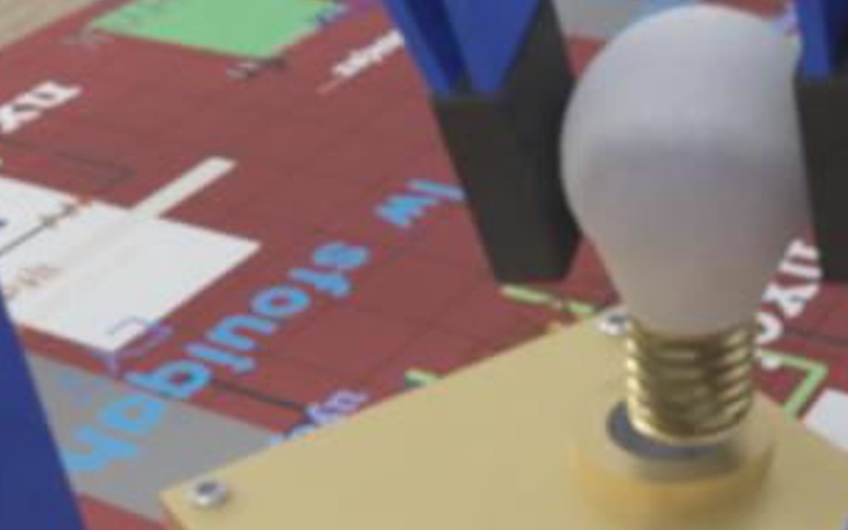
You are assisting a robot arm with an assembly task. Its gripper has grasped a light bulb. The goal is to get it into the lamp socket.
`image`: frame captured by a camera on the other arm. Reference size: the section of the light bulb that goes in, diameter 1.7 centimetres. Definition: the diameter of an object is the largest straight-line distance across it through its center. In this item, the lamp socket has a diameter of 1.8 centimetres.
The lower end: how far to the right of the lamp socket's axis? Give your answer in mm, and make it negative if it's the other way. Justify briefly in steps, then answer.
Lower end at (690, 411), lamp socket at (671, 423)
Gap along the axis ≈ 3.8 mm
Pushed straight in, it lands at (690, 435)
Its miss has a component of 18.9 px to the right
Scale that way ≈ 7.45 px/mm
Offset = 18.9 / 7.45 = 2.5 mm
=> 2.5

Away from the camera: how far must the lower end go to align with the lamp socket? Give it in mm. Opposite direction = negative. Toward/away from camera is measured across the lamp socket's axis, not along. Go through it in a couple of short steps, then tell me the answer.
Lower end at (690, 411), lamp socket at (671, 423)
Gap along the axis ≈ 3.8 mm
Pushed straight in, it lands at (690, 435)
Its miss has a component of 12.5 px nearer to the camera
Scale that way ≈ 4.26 px/mm
Offset = 12.5 / 4.26 = 2.9 mm
=> 2.9

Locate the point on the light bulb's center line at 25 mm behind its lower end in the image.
(694, 240)

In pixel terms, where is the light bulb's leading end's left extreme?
(632, 412)

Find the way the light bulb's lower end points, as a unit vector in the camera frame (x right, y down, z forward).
[0.07, 0.75, 0.66]

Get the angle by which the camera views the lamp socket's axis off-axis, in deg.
55

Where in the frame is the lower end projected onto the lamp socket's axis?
(671, 399)
